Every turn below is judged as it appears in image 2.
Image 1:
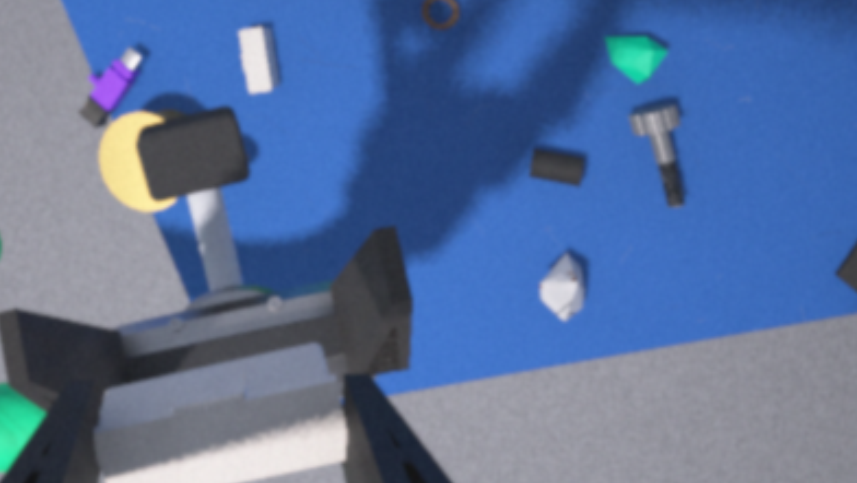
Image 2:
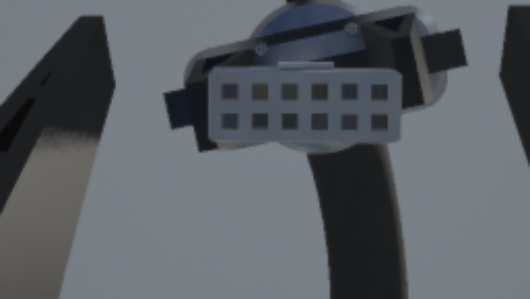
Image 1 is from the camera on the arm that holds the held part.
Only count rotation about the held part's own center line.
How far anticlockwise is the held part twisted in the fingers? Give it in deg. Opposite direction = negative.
-13
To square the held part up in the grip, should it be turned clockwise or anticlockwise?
Anticlockwise
